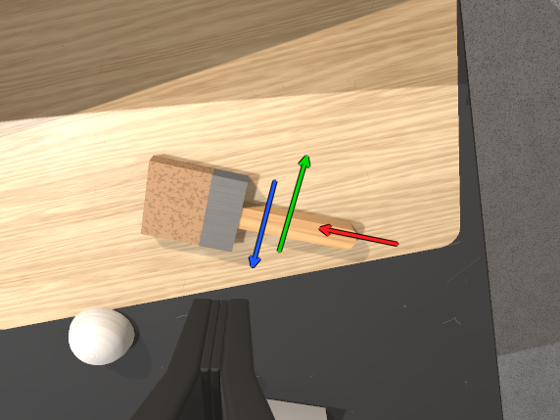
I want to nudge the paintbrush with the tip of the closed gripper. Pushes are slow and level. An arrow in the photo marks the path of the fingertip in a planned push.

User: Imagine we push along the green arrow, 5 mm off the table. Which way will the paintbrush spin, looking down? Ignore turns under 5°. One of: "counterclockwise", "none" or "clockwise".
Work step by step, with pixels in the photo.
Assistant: The push goes from (279, 250) to (306, 157).
In the photo, it goes mostly up.
The center of mass is at (229, 212).
The push's line passes right of the center of mass.
Pushing up, right of the center of mass, turns it counterclockwise.
Answer: counterclockwise
